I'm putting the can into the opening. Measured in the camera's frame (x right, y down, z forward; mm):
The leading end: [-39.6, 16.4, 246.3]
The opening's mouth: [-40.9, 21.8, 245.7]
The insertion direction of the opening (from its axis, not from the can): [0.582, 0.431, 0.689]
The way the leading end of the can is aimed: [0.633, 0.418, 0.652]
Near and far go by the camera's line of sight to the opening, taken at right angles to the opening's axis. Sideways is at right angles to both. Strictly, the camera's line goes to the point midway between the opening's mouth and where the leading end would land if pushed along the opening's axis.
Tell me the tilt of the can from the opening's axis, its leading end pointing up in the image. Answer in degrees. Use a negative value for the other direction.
2
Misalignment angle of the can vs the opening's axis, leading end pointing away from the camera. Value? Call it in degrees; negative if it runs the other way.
-3
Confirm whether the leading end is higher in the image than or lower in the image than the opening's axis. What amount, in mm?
higher, 5.4 mm
